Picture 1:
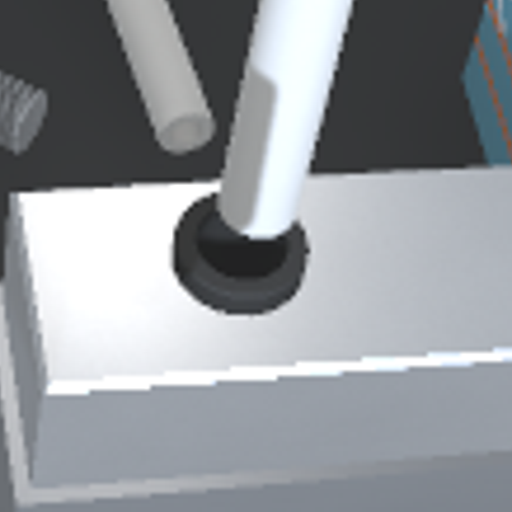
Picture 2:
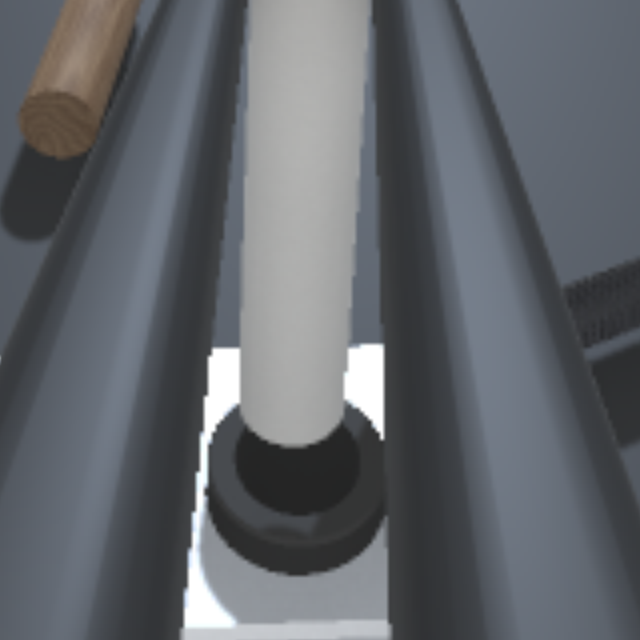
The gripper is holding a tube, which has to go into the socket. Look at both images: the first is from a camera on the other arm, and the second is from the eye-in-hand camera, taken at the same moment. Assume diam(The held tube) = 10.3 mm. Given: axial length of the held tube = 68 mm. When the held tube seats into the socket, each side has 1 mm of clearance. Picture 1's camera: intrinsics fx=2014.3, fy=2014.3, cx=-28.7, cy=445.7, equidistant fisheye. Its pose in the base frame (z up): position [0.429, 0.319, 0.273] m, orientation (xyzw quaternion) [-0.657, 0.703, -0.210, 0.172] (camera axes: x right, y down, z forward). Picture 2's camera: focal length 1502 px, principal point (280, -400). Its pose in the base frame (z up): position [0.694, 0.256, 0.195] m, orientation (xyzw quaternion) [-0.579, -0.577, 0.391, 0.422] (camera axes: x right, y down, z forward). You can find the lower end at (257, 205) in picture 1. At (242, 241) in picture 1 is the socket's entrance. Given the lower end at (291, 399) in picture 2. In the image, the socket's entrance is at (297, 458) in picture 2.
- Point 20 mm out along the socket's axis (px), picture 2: (305, 297)
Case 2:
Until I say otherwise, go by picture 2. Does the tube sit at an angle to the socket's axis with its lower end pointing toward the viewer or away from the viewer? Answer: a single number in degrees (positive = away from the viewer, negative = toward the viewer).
0
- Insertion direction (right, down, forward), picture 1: [-0.03, 0.52, 0.85]
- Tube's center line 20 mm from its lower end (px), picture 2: (299, 233)
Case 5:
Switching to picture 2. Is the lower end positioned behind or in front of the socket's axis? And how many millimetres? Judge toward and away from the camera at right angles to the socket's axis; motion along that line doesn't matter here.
0.1 mm in front
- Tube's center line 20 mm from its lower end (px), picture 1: (281, 103)
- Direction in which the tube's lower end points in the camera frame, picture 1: [-0.04, 0.52, 0.85]
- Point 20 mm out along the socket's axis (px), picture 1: (265, 143)
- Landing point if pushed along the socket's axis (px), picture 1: (248, 241)
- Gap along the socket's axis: 7.5 mm
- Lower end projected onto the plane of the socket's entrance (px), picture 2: (288, 458)
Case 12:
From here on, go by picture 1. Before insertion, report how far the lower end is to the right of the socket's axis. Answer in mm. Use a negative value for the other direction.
0.8
